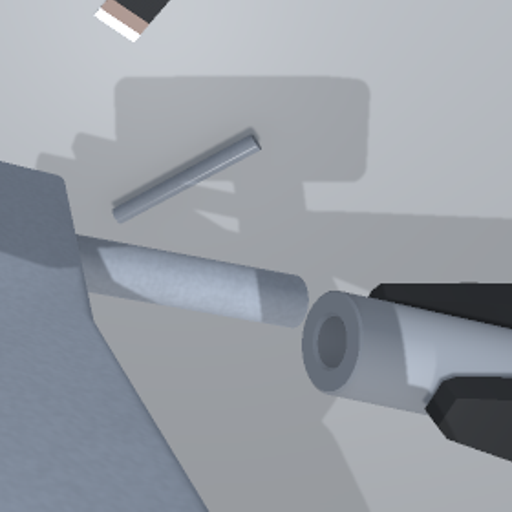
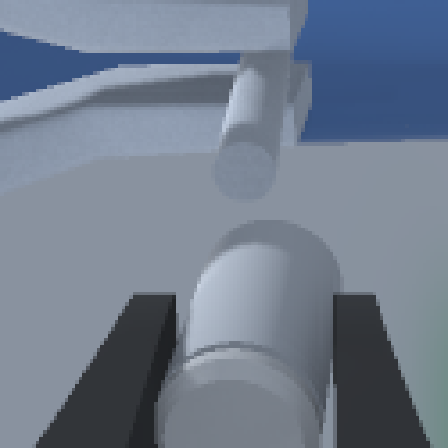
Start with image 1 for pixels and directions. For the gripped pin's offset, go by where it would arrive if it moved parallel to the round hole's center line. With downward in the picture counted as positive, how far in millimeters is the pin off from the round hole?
-4.7 mm
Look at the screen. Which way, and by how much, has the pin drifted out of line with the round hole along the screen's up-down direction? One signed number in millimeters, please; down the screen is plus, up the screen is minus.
-4.7 mm
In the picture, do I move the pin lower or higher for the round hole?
Move it lower in the picture.
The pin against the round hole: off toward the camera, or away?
toward the camera
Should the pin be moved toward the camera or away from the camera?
away from the camera
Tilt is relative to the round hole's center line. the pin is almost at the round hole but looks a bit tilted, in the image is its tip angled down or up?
its tip is angled up.
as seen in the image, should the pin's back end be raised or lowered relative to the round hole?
it should be raised.
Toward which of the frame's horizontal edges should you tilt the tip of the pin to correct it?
Toward the bottom edge
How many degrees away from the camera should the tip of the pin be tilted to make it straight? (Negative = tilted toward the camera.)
-2°
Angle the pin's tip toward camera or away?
toward
